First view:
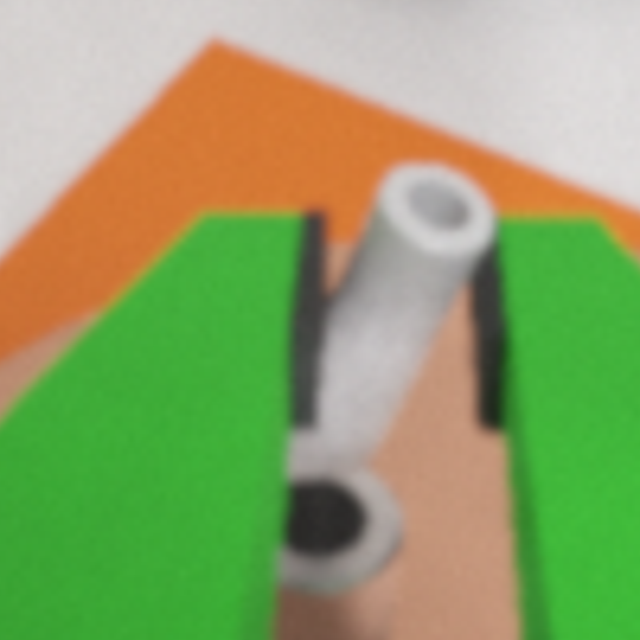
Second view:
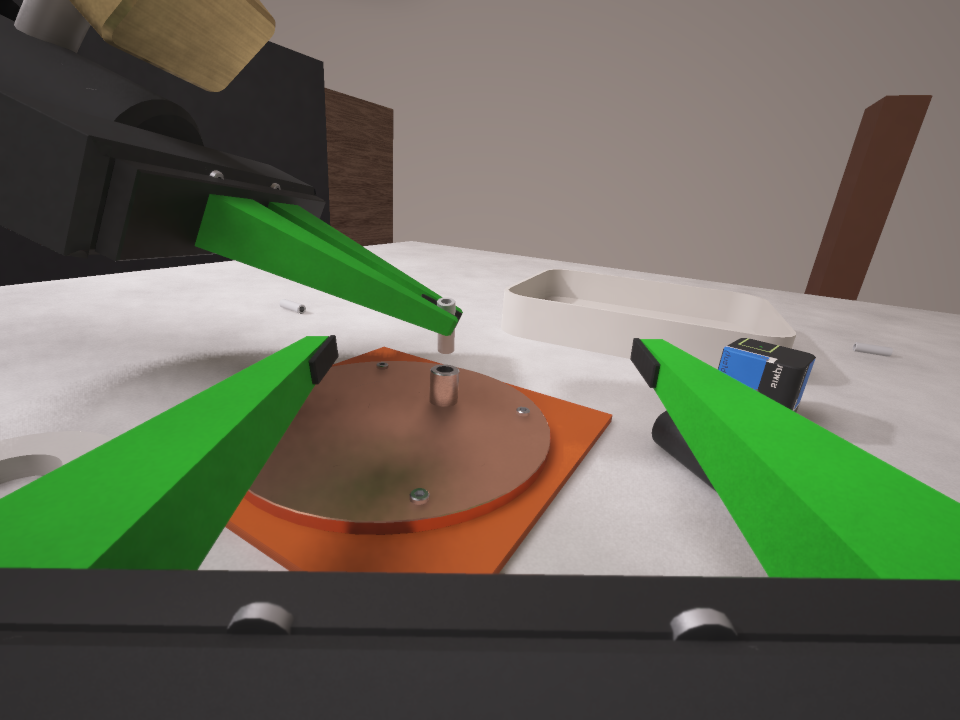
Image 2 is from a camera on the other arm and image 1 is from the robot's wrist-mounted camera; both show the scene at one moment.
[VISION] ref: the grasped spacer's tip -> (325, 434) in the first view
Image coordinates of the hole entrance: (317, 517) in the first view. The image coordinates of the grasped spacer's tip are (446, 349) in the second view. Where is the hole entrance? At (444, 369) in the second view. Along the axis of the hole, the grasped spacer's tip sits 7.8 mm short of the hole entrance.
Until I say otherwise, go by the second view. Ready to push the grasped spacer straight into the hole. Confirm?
Not yet. Tilt the grasped spacer's top 2° right and 14° farther from the camera, pivoting on its lower end. Then push it straight in.
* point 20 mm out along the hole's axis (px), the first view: (338, 287)
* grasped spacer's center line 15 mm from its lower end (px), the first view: (410, 262)
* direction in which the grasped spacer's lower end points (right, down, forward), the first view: [-0.32, 0.65, 0.69]
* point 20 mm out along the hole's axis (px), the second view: (447, 316)
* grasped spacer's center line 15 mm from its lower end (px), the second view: (446, 312)
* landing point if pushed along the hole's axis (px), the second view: (445, 369)
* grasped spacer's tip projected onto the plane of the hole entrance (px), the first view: (317, 517)
